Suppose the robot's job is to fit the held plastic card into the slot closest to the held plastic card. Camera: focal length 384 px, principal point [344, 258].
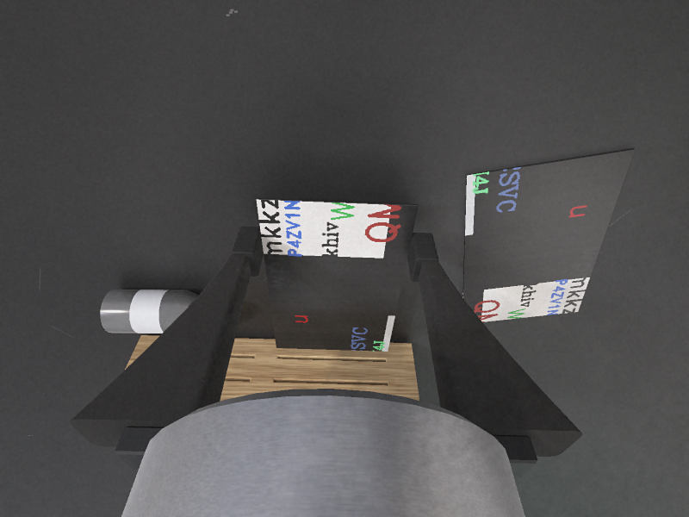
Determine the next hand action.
It's lined up and straight, so slide it straight in.
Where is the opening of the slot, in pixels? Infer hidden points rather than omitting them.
[331, 358]
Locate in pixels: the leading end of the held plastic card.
[332, 349]
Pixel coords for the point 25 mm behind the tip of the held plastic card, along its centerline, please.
[333, 316]
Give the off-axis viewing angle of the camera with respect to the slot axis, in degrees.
32
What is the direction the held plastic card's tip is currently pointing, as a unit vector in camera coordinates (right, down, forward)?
[-0.04, 0.73, 0.68]
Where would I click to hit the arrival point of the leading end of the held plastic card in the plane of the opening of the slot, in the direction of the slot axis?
[331, 358]
